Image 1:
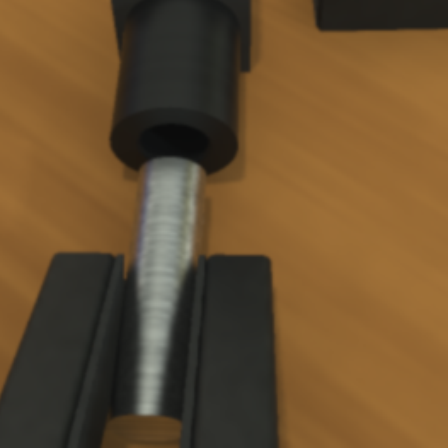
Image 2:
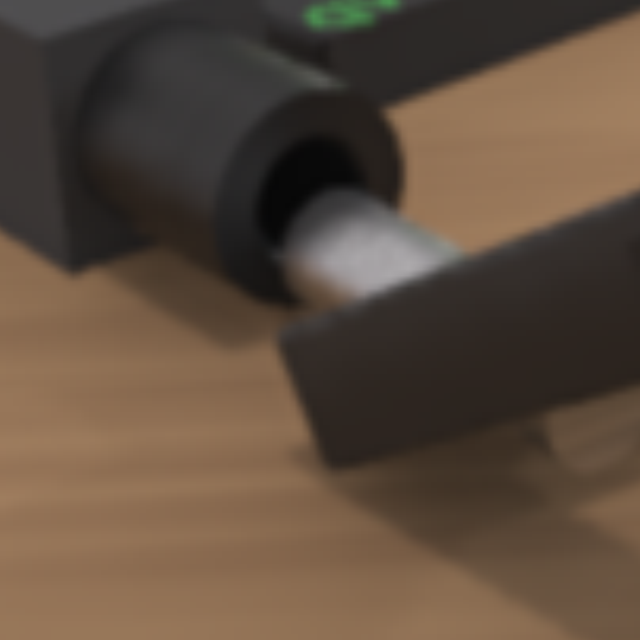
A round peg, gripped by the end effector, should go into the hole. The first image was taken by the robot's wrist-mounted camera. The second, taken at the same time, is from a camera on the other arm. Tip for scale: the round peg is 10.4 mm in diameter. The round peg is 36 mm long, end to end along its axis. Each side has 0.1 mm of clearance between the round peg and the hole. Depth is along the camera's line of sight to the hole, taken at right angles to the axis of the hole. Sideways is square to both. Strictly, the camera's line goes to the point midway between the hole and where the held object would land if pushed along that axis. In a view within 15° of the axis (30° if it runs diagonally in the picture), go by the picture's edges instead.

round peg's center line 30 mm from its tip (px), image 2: [555, 378]
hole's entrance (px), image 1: [174, 145]
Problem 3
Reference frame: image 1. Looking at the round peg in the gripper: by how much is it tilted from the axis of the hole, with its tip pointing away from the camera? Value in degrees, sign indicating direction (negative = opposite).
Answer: -0.9
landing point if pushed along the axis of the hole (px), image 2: [312, 236]
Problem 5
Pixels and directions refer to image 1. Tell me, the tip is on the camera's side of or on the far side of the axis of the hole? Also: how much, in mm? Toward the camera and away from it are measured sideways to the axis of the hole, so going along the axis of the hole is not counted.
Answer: far side, 3.5 mm
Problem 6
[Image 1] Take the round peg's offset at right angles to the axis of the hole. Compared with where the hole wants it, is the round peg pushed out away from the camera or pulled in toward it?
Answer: Pushed out
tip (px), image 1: [172, 175]
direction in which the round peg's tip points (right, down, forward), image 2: [-0.46, -0.27, 0.85]
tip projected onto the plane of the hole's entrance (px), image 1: [174, 157]
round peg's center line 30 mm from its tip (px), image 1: [152, 380]
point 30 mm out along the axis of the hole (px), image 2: [534, 317]
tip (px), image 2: [334, 247]
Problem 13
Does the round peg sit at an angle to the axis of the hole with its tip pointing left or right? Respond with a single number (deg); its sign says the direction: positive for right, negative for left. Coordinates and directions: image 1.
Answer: 1.1
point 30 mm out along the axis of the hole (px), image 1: [158, 344]
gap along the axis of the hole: 3.2 mm
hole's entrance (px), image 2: [311, 198]
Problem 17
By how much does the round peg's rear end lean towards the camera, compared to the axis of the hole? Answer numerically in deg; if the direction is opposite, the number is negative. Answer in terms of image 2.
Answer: 0.4
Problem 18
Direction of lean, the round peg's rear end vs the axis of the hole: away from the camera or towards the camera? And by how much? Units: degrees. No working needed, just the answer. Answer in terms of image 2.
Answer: towards, 0.4°
